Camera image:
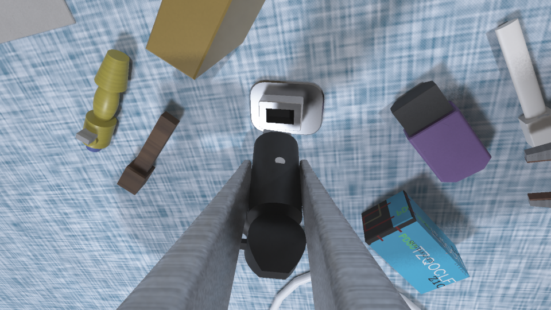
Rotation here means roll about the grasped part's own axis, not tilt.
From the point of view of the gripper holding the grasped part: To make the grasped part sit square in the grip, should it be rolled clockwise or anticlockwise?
Anticlockwise
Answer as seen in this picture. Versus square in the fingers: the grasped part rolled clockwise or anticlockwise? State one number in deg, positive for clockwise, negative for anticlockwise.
12
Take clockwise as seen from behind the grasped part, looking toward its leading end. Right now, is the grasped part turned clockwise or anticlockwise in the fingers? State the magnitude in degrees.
Clockwise, 12°
